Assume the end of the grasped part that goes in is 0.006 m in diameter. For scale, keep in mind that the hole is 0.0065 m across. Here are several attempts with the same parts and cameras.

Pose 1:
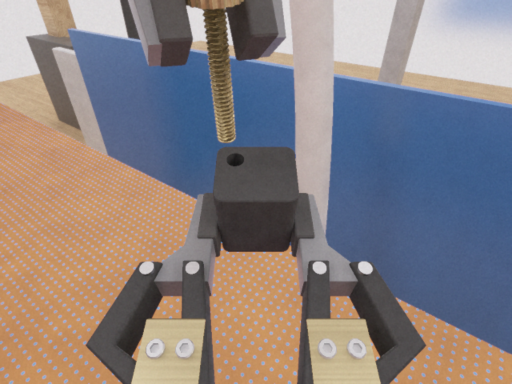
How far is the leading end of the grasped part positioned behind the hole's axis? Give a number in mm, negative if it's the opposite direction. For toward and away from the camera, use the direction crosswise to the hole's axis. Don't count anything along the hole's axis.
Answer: -1

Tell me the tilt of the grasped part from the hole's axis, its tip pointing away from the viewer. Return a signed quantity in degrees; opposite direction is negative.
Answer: -6.9

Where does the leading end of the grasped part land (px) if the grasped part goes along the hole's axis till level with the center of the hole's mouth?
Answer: (229, 161)

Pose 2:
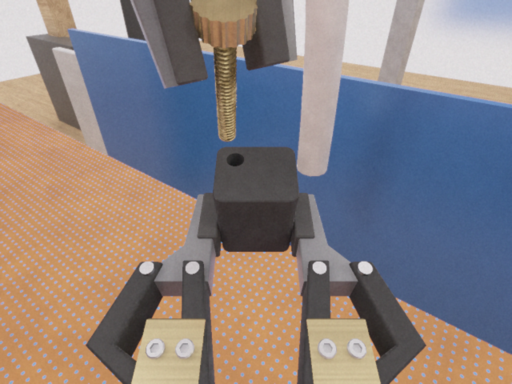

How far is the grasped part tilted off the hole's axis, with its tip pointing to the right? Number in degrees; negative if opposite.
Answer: -2.8

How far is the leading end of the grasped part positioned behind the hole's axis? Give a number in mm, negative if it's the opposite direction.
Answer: 4

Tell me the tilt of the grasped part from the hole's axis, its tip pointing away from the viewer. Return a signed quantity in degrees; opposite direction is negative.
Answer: 9.6

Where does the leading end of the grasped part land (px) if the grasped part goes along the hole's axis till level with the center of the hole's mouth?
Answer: (228, 151)

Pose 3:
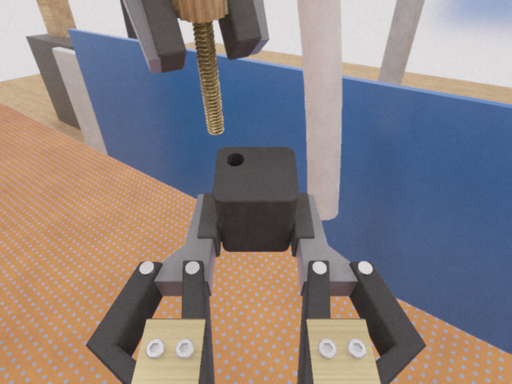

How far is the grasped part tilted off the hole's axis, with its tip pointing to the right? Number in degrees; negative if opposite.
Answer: -0.5

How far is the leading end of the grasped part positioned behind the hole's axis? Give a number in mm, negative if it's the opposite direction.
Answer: 10

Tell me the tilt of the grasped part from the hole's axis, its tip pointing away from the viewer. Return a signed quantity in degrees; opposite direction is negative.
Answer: -2.5

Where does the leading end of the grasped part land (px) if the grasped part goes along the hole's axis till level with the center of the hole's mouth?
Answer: (217, 141)

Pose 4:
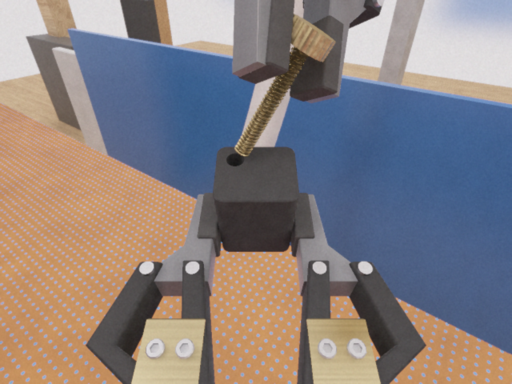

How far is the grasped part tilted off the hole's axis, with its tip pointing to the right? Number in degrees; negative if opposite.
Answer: -29.6

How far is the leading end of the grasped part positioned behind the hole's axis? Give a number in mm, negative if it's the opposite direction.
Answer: 2

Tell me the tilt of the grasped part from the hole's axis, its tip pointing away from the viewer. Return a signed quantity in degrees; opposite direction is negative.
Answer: -12.4

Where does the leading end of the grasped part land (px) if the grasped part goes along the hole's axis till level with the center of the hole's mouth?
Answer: (241, 154)

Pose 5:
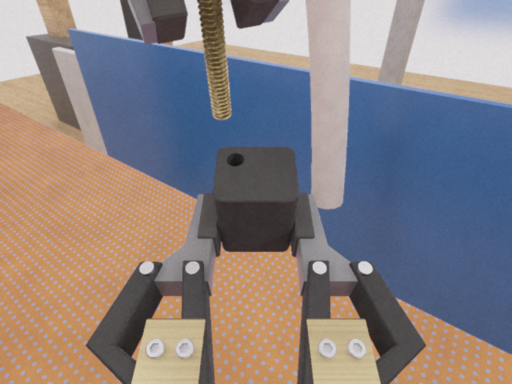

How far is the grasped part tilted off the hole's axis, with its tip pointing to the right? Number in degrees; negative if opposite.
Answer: 0.0

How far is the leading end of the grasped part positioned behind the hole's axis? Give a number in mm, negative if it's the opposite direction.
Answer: 2

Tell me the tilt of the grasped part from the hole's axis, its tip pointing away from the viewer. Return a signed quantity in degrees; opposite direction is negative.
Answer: 0.0

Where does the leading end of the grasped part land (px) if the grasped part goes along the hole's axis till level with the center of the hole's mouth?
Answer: (226, 155)

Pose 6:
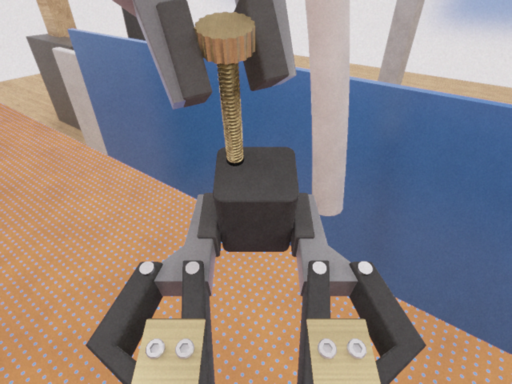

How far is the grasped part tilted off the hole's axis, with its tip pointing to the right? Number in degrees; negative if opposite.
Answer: 0.0

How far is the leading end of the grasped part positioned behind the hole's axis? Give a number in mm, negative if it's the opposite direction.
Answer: 0

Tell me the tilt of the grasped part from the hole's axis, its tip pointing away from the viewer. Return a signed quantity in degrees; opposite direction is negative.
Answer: 0.0

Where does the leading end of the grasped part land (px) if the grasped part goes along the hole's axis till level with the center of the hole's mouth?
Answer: (235, 159)

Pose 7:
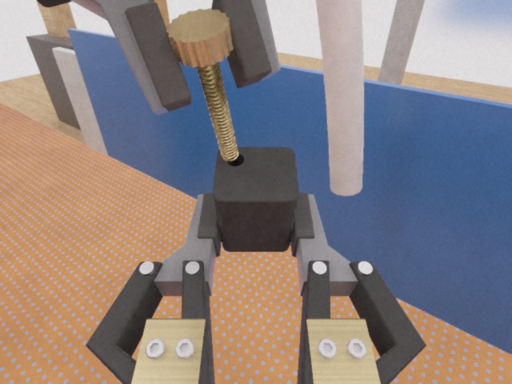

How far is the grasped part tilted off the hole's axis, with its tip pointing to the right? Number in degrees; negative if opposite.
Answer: 5.6

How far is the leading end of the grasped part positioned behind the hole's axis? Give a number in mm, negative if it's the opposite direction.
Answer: -1

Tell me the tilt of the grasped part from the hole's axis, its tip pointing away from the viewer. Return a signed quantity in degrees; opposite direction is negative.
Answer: 3.1

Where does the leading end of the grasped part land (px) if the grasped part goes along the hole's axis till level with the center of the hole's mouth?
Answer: (230, 161)

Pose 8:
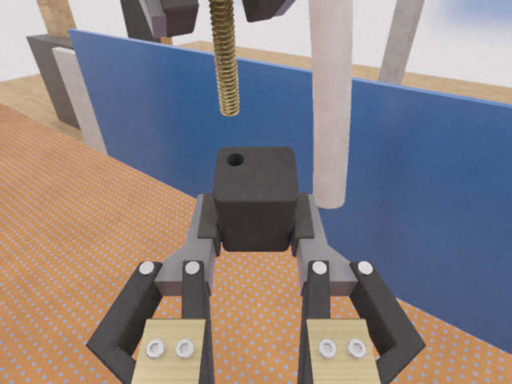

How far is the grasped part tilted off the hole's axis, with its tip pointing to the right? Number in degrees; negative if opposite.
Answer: 0.0

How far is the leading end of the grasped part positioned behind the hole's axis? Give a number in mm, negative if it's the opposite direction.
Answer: 2

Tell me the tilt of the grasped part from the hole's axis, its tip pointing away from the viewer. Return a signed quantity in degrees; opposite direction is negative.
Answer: 0.0

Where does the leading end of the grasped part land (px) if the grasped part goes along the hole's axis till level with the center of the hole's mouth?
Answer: (233, 156)
